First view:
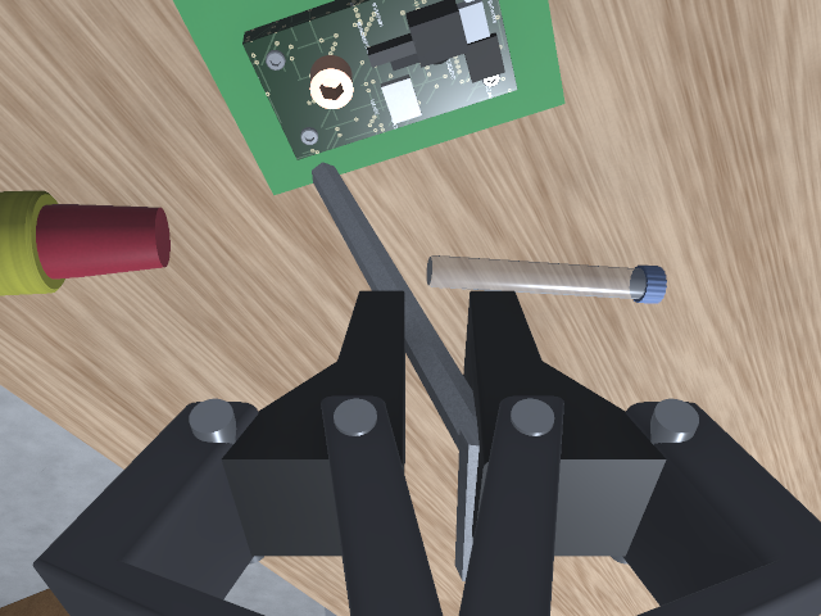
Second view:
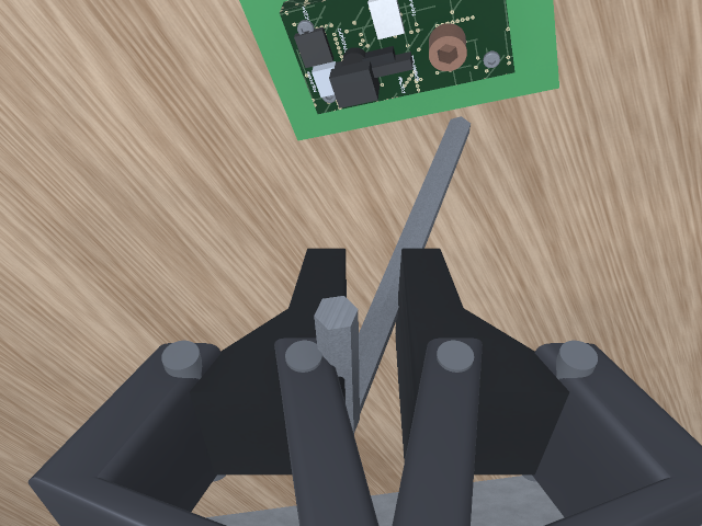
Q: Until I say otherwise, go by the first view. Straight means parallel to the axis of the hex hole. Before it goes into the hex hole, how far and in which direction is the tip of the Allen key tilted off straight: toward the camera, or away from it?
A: 5° away from the camera

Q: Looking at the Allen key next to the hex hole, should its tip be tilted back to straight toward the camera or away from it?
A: Its tip should be tilted back toward the camera.

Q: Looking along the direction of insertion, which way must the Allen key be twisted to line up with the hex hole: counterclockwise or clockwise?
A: counterclockwise

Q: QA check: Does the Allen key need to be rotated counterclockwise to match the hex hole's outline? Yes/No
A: Yes

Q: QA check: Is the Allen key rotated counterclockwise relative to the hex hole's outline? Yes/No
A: No

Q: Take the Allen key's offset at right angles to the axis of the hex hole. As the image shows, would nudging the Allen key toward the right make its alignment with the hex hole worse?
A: No

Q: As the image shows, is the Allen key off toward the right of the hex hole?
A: No

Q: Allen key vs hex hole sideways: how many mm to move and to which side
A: 2.2 mm, right

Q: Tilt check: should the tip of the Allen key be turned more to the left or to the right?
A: right

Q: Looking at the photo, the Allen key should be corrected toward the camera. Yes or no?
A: Yes

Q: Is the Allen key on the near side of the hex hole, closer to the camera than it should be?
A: No

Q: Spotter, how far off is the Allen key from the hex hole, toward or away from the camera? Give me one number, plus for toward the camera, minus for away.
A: -0.9 mm
